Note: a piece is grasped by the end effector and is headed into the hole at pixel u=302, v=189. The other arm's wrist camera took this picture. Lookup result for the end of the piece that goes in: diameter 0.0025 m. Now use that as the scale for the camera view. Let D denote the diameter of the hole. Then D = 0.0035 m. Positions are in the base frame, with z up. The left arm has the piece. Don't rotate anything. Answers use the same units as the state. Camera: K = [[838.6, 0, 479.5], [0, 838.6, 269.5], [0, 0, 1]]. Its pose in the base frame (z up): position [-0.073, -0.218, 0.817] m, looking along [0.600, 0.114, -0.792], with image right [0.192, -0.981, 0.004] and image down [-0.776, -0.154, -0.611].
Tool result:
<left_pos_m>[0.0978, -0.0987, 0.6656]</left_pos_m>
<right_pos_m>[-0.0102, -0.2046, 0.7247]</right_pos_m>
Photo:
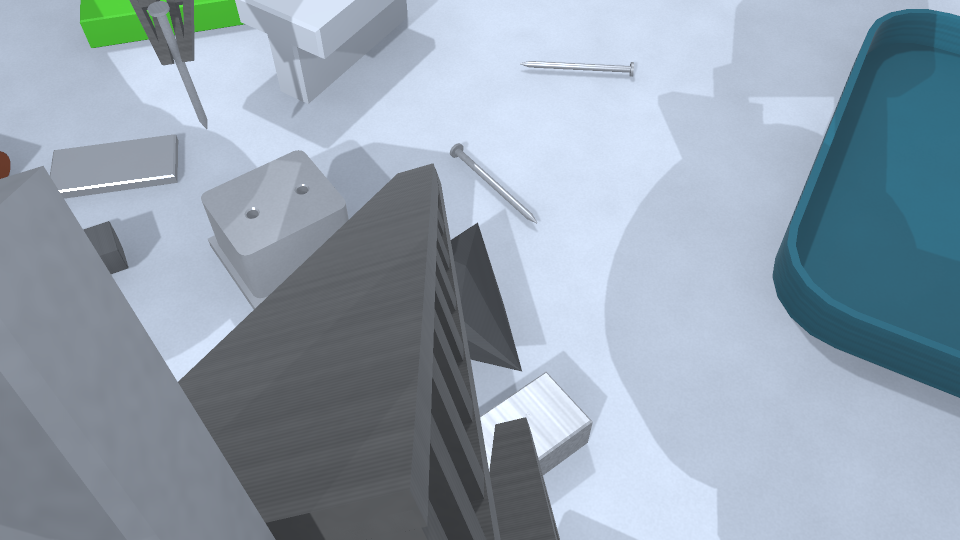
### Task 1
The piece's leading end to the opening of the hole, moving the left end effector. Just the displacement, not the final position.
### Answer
[-0.0102, -0.0324, -0.0096]
